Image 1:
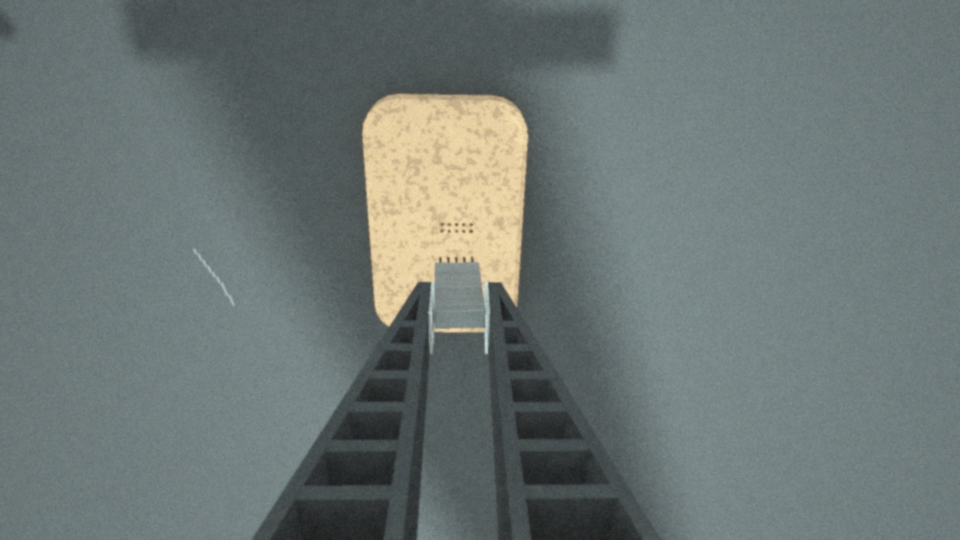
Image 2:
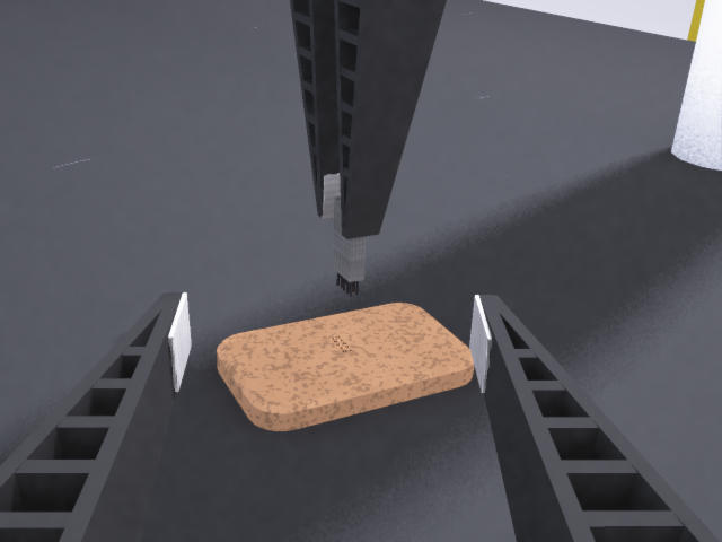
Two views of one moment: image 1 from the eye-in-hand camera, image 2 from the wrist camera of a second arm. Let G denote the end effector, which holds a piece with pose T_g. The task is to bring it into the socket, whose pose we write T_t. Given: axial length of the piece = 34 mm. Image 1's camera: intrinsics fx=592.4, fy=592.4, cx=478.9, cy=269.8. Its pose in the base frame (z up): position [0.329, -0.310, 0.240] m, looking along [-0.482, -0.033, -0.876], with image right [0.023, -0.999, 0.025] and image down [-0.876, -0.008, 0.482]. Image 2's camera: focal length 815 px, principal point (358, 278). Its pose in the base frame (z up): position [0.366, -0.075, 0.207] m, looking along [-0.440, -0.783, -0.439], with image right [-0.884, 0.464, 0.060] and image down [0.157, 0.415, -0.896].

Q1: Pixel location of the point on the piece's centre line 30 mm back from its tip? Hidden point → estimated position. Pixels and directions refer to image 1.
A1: (459, 311)
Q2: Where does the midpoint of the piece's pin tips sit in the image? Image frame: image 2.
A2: (347, 289)
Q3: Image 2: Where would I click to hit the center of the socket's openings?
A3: (341, 344)
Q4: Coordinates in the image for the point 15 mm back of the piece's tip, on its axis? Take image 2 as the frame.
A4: (348, 251)
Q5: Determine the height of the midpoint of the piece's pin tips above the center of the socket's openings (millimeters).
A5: 22.7 mm
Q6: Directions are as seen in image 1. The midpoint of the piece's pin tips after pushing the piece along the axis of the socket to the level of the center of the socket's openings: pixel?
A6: (456, 231)
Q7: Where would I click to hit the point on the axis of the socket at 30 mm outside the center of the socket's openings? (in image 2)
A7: (345, 272)
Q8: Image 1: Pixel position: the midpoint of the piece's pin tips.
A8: (456, 261)
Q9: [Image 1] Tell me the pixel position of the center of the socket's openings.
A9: (456, 228)
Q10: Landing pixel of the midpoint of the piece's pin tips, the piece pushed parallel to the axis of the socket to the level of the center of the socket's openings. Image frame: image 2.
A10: (344, 343)
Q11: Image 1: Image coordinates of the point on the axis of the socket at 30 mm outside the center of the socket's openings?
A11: (455, 268)
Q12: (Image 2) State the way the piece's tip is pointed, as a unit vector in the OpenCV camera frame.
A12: [-0.04, 0.91, 0.41]
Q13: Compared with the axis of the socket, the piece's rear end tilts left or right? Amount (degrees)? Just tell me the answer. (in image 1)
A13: Right, 2 degrees
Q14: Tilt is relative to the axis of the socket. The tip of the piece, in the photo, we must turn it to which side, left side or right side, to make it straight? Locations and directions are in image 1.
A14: right
